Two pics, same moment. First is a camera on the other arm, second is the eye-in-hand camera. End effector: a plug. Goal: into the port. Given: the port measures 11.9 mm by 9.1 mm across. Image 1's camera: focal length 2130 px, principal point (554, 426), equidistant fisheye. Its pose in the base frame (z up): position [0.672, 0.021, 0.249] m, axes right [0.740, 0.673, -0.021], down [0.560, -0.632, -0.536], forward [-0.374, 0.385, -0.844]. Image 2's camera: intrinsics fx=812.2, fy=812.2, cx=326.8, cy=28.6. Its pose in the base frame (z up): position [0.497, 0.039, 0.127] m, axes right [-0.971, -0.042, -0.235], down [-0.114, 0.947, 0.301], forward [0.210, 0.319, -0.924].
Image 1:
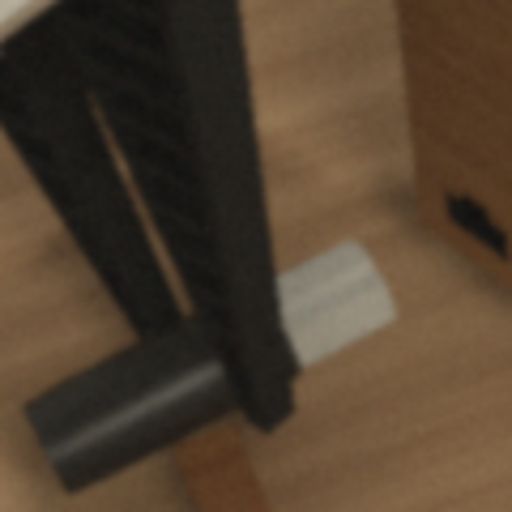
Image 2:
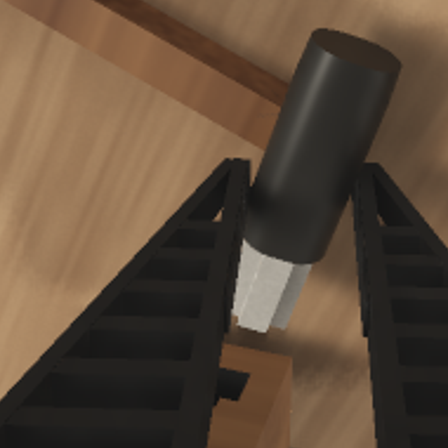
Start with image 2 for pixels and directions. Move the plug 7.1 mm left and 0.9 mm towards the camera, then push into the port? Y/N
No. Swing the plug's rear end 17° left and 3° away from the camera, pivoting on its tip. Twist it 14° clockwise, as seen from its rear end. Then make that move, and slide it straight in.
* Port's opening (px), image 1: (476, 225)
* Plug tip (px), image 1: (373, 278)
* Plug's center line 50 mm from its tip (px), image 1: (50, 447)
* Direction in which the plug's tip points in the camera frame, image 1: [0.86, -0.47, 0.21]
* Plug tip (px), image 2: (253, 308)
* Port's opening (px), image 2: (212, 380)
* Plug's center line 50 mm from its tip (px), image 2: (354, 55)
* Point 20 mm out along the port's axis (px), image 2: (212, 284)
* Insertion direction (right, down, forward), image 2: [-0.04, 0.95, 0.32]
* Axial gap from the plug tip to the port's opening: 14.2 mm
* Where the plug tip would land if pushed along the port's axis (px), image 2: (252, 374)
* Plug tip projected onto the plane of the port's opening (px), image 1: (445, 216)

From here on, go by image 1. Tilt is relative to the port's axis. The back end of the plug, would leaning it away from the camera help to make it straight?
No

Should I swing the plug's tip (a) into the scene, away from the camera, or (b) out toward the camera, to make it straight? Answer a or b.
a

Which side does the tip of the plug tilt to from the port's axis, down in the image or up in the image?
Down

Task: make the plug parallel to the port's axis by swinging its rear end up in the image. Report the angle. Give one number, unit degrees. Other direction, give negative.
-13
